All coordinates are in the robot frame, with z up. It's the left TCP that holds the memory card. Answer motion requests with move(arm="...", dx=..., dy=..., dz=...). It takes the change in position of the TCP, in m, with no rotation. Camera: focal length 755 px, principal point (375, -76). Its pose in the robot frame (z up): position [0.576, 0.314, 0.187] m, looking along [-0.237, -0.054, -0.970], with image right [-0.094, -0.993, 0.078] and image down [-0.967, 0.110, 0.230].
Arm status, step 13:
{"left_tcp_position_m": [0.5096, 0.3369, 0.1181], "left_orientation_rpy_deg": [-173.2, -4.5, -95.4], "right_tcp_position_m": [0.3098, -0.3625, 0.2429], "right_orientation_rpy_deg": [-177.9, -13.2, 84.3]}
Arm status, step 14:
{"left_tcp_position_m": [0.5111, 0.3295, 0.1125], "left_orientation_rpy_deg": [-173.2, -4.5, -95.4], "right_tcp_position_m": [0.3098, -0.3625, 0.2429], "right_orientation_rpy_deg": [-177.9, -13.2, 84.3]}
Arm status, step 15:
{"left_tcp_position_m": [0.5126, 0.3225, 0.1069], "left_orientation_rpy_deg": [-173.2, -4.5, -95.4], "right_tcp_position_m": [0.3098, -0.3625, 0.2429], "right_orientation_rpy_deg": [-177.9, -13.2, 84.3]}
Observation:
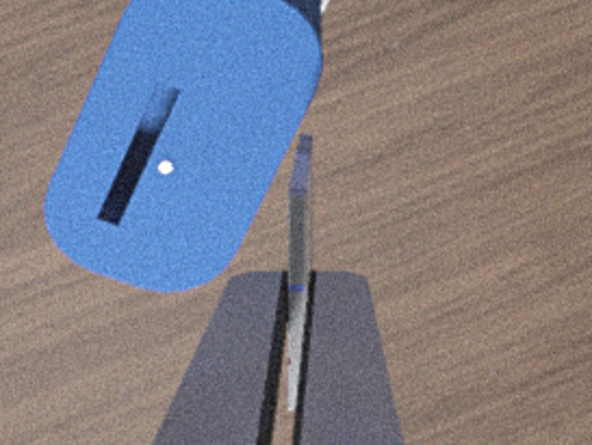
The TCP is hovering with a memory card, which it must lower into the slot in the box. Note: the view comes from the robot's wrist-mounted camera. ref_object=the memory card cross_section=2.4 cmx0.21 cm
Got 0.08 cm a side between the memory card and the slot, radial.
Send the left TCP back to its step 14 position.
move(arm="left", dx=-0.0015, dy=0.0070, dz=0.0056)
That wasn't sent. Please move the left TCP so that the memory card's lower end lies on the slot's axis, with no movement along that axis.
move(arm="left", dx=0.0114, dy=0.0252, dz=0.0000)
